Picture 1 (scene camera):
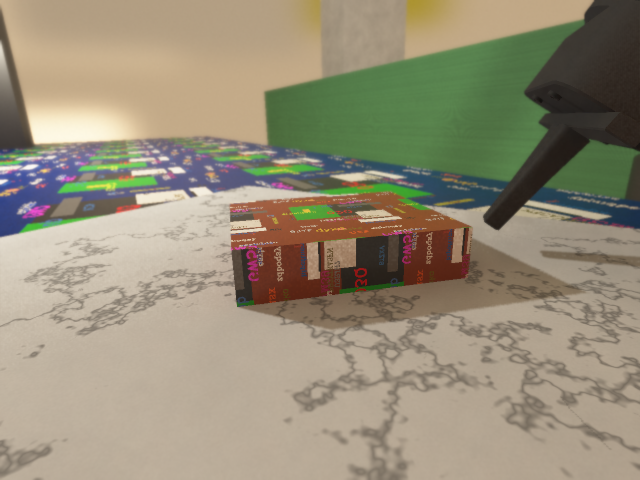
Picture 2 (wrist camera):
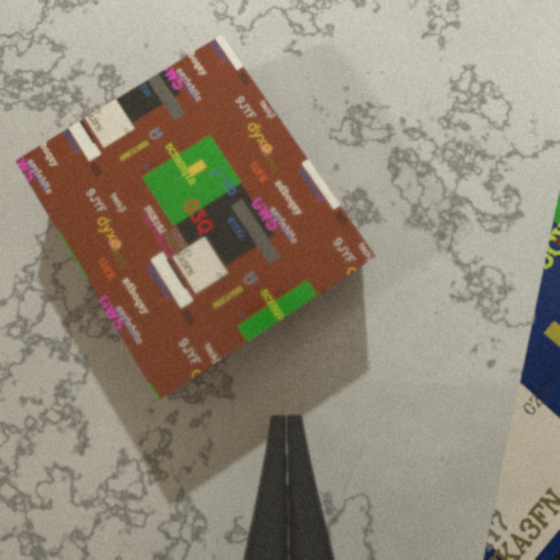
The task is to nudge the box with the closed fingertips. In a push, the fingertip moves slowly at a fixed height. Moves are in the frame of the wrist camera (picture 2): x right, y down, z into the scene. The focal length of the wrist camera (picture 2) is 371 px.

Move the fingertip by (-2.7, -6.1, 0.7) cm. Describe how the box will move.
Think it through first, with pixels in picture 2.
The push goes from (286, 422) to (204, 230).
In picture 2, it goes mostly up.
The center of mass is at (199, 216).
The push's line passes through the center of mass.
Pushing up, through the center of mass, slides it with almost no turn.
Answer: It slides along with almost no turn.
